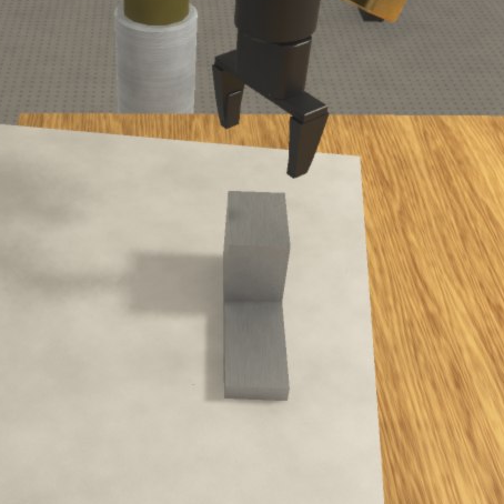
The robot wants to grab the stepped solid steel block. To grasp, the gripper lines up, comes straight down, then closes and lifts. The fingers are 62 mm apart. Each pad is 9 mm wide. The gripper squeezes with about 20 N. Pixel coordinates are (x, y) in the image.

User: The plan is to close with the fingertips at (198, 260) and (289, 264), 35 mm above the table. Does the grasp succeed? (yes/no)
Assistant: yes
